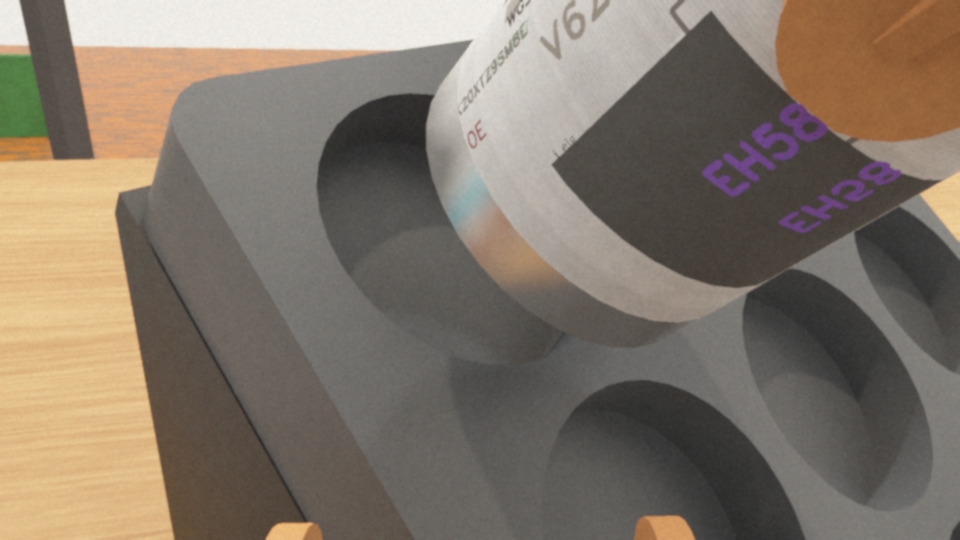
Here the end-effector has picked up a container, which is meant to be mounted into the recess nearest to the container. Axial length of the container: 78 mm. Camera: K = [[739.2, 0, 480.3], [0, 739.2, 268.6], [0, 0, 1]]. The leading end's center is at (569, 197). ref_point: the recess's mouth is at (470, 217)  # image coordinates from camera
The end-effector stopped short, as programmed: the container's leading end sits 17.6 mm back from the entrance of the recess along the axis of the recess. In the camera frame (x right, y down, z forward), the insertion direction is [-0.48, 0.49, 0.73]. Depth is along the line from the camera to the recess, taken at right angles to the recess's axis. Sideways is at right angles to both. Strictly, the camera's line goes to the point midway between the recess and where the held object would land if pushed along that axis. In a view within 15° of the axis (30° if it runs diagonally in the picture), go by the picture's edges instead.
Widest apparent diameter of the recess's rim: 319 px
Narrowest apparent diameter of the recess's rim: 226 px
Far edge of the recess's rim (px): (540, 149)
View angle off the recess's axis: 45 degrees
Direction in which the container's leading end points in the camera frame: [-0.52, 0.46, 0.72]
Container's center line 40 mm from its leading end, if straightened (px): (737, 31)
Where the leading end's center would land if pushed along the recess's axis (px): (517, 248)
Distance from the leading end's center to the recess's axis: 11 mm
